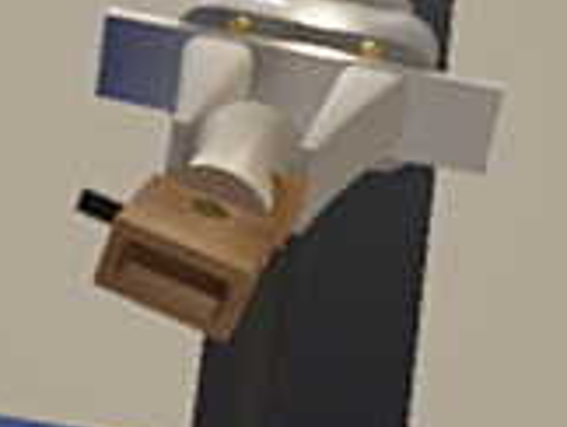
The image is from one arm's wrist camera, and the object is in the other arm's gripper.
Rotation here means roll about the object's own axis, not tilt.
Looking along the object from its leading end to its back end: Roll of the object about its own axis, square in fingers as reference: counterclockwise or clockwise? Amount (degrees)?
Clockwise, 12°
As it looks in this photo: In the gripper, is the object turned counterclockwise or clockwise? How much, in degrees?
Clockwise, 12°
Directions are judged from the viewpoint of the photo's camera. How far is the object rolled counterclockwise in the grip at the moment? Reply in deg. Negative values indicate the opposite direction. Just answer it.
-12
